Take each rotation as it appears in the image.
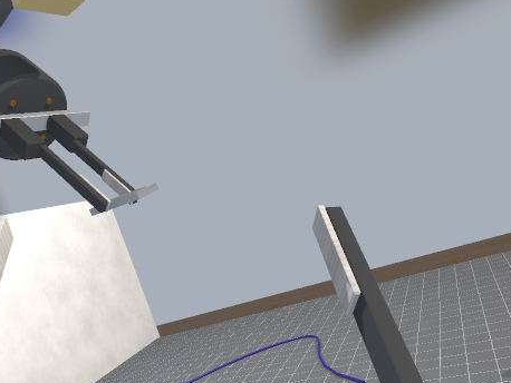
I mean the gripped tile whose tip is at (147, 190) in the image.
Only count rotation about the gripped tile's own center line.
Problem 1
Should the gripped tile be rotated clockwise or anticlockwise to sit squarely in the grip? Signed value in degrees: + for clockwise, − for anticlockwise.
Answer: 9
